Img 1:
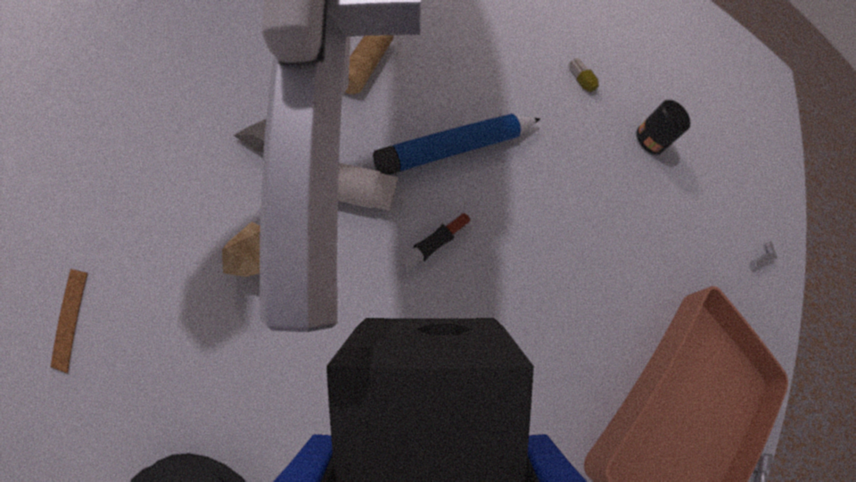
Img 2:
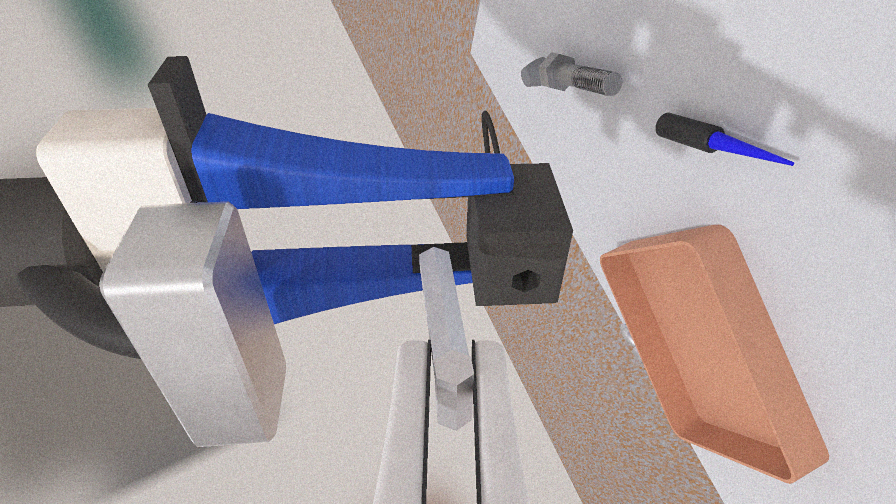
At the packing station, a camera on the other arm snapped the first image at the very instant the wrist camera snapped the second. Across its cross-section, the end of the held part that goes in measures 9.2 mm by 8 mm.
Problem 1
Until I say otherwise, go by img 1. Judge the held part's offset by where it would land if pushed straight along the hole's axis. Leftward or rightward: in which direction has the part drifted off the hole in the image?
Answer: Leftward

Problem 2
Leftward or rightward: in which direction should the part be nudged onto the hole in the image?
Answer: Rightward

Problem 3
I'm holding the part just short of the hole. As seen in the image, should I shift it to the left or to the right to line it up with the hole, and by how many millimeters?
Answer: To the right, 20 mm

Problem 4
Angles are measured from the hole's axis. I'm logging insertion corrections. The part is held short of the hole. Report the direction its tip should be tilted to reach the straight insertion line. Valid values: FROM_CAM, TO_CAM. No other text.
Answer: FROM_CAM

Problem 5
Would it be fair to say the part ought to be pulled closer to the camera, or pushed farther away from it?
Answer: pushed

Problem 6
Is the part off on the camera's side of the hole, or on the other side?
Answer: the camera's side

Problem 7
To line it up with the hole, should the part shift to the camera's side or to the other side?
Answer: the other side
